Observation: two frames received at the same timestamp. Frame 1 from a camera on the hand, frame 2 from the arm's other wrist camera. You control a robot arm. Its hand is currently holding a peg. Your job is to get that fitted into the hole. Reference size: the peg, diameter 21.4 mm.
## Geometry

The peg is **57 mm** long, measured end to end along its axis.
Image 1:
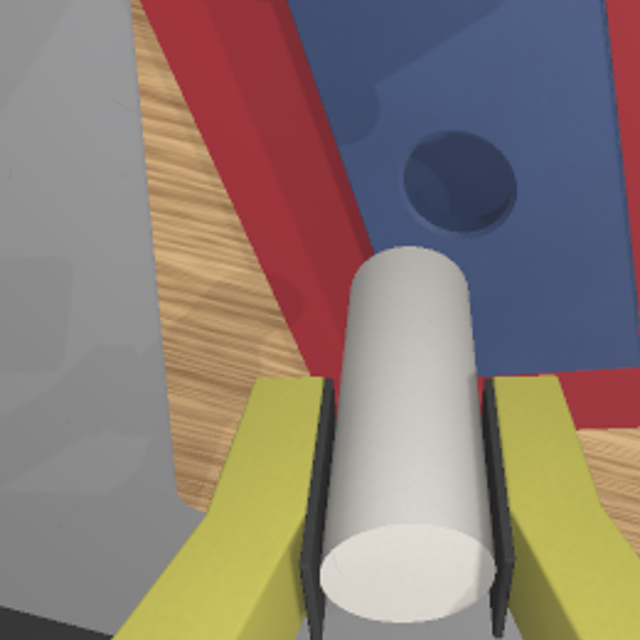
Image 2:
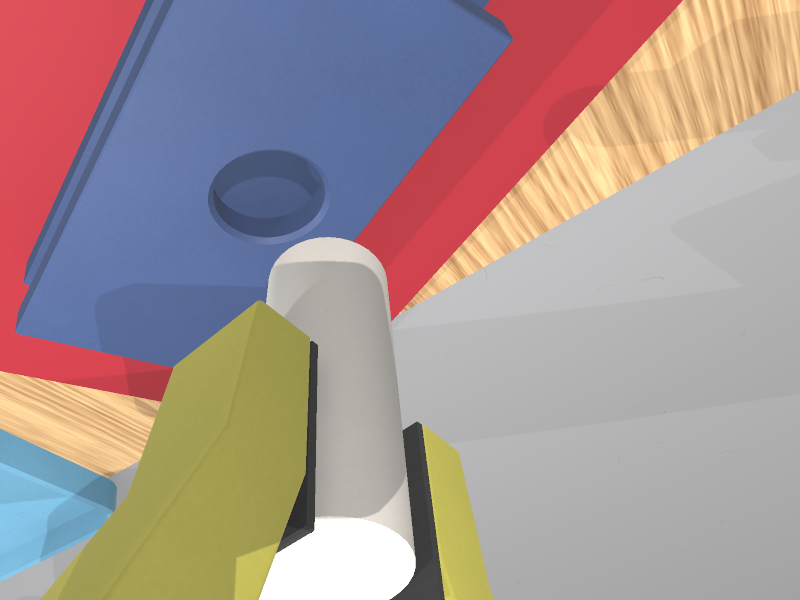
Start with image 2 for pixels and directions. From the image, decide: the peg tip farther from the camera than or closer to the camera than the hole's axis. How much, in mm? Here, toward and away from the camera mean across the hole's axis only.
closer, 1.9 mm
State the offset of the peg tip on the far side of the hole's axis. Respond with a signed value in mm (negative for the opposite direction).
-1.9
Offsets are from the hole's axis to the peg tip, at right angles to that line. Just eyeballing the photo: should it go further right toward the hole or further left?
It should go further left.
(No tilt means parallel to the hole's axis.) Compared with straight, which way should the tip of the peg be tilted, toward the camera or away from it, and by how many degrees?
Toward the camera, 10.1°
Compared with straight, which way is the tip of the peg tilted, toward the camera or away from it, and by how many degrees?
Away from the camera, 10.1°
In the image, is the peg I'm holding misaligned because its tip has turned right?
Yes
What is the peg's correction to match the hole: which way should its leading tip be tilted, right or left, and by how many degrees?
Left, 7.3 degrees
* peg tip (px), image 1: (409, 295)
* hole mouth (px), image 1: (456, 187)
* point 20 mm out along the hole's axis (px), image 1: (438, 238)
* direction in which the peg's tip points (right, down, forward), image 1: [-0.07, -0.62, 0.78]
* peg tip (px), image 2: (328, 286)
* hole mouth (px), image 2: (270, 199)
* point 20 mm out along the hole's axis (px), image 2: (280, 267)
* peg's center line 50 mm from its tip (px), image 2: (327, 523)
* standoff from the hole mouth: 28.7 mm
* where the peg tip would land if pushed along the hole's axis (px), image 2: (308, 186)
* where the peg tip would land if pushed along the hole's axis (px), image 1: (439, 216)
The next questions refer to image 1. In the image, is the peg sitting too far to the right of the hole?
No
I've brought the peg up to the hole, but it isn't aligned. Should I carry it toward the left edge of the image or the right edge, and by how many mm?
The right edge, 1.3 mm
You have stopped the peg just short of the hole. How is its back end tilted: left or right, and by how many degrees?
Right, 12.1°
